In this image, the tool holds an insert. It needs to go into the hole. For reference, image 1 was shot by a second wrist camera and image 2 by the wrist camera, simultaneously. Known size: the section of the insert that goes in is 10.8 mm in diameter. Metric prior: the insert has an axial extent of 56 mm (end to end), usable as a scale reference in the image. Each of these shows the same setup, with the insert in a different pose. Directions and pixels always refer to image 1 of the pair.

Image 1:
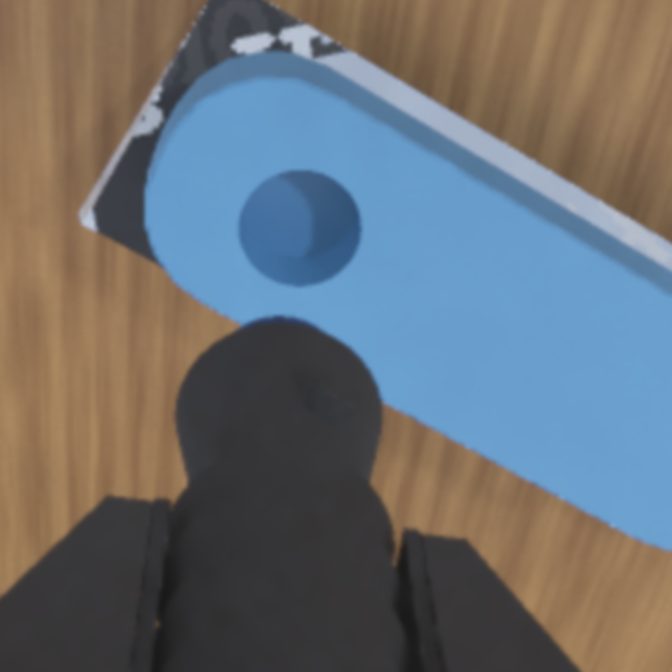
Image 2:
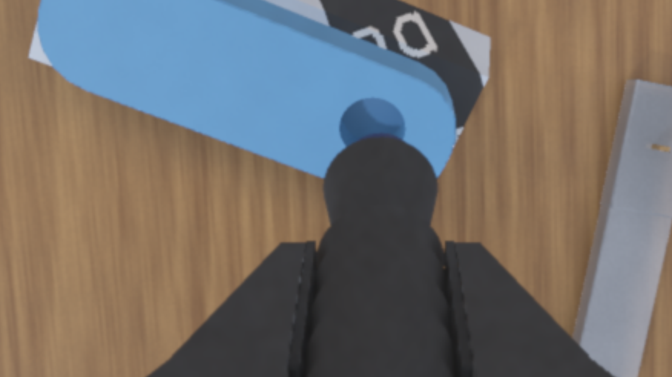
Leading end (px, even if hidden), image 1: [279, 375]
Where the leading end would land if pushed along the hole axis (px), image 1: [278, 268]
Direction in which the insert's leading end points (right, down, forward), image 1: [0.00, -0.46, 0.89]

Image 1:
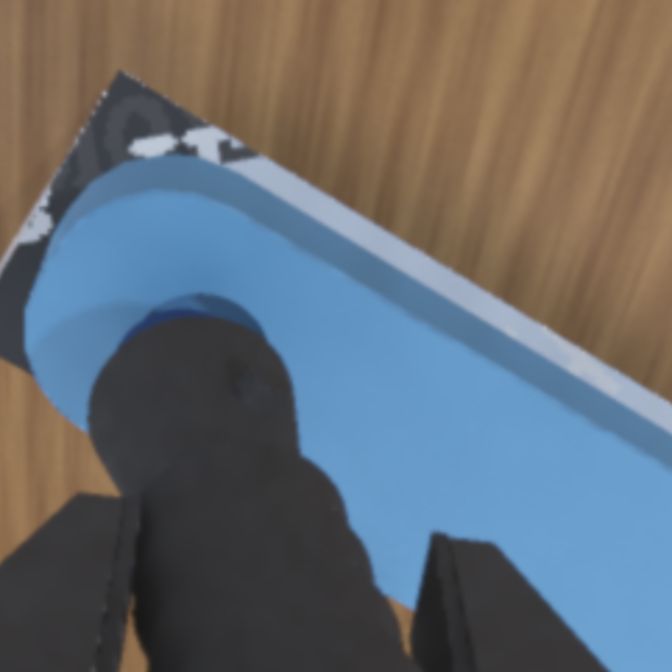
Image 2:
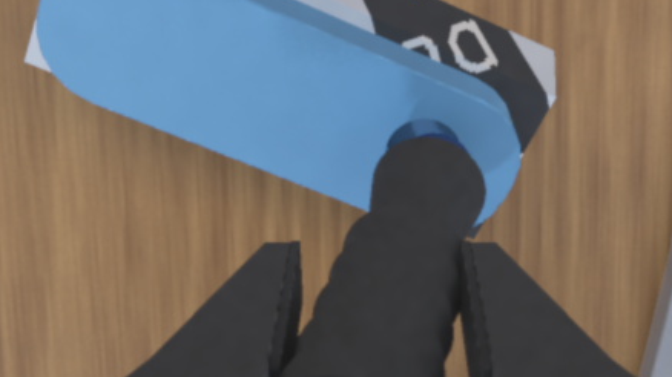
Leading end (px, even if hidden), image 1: [177, 368]
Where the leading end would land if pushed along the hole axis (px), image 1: [180, 351]
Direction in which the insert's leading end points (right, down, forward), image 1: [-0.20, -0.47, 0.86]
